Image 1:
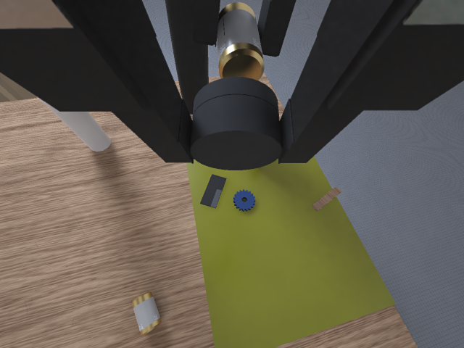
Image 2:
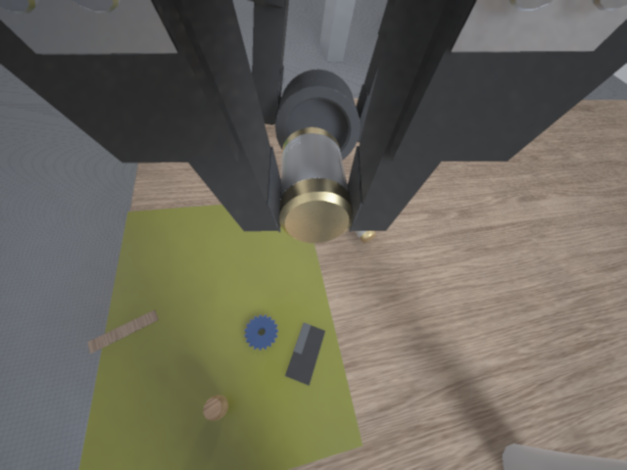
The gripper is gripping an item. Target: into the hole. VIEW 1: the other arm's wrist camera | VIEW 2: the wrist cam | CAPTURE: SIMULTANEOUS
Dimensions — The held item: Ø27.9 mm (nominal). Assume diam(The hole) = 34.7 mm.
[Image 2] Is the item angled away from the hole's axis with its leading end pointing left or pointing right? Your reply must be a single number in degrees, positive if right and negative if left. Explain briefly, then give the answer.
Leading end at x=310, y=152
30 mm back along its center line: x=314, y=193
If it were straight, that would be at x=310, y=190
The difference has a component of 4.2 px right
At about 2.43 px/mm, that's 4.2 / 2.43 = 1.7 mm
Its tail end leans asin(1.7 / 30) = 3° that way, so its leading end points left
Final answer: -3

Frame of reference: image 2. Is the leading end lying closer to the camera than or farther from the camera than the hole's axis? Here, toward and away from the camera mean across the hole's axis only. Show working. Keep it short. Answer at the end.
Image 2: leading end at x=310, y=152, hole at x=317, y=132
Image 1: leading end at x=241, y=73, hole at x=235, y=109
Let g be the gap along the axis, d the offset away from image 2's camera, and s the offset to the right in image 2
s ≈ -3.6 mm
In image 2 it looks 9.0 mm out along the axis: 0.44 g + 0.9 d + 0.02 s = 9.0
In image 1 it looks 20.8 mm out along the axis: 0.79 g - 0.6 d + 0.12 s = 20.8
Solving: g = 25.2 mm, d = -2.2 mm
Final answer: Closer

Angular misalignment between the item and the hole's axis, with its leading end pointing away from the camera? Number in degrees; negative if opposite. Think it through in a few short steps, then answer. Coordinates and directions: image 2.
Leading end at x=310, y=152
30 mm back along its center line: x=314, y=193
If it were straight, that would be at x=310, y=190
The difference has a component of 3.2 px farther from the camera
At about 1.94 px/mm, that's 3.2 / 1.94 = 1.6 mm
Its tail end leans asin(1.6 / 30) = 3° that way, so its leading end points closer to the camera
Final answer: -3
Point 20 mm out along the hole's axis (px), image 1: x=235, y=81
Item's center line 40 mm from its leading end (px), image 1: x=236, y=30
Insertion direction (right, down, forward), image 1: [0.00, 0.94, -0.33]
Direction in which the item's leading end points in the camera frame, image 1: [0.07, 0.93, -0.37]
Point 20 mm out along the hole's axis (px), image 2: x=317, y=151
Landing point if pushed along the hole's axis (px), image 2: x=311, y=129
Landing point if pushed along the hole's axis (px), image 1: x=242, y=107

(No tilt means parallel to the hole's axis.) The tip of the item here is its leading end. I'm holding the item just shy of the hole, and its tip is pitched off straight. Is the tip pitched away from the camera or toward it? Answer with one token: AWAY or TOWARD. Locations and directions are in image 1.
TOWARD

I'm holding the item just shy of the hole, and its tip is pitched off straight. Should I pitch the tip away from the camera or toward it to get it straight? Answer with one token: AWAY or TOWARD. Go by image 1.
AWAY
